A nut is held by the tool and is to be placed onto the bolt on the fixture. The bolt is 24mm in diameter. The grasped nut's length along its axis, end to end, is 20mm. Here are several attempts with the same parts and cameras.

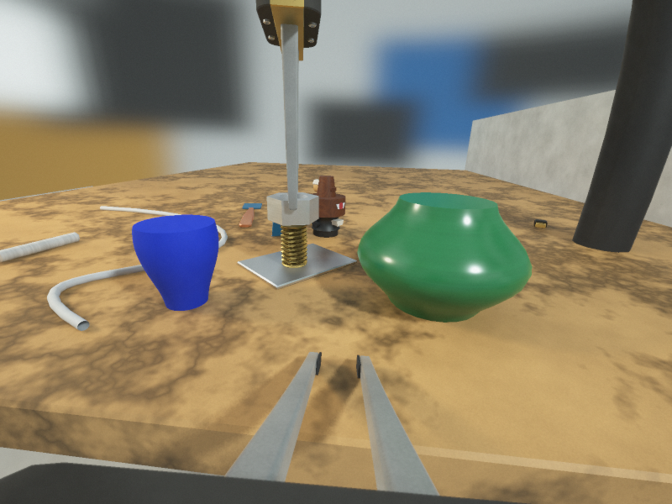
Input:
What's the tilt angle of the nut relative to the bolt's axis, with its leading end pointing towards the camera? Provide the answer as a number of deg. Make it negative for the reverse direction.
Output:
-0.4
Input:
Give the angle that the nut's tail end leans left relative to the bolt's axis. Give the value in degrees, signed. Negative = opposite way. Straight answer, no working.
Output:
0.0
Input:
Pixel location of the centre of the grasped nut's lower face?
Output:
(293, 219)

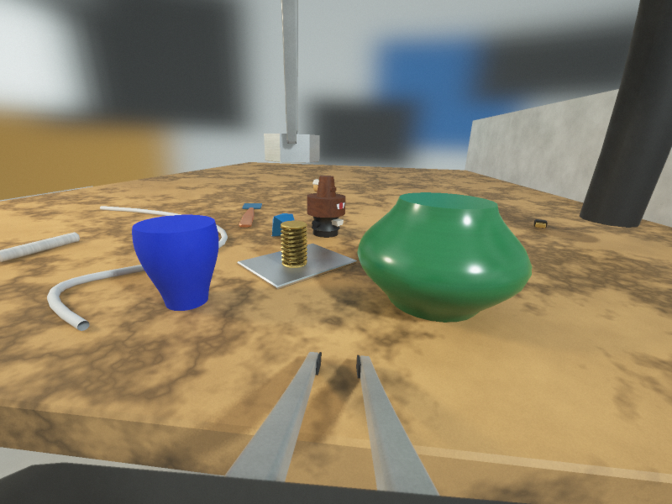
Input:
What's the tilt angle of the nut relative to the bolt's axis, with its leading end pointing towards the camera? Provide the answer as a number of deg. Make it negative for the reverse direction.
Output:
0.0
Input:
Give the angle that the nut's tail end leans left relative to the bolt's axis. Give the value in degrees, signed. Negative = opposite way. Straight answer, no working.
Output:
0.0
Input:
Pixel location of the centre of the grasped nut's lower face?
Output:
(292, 160)
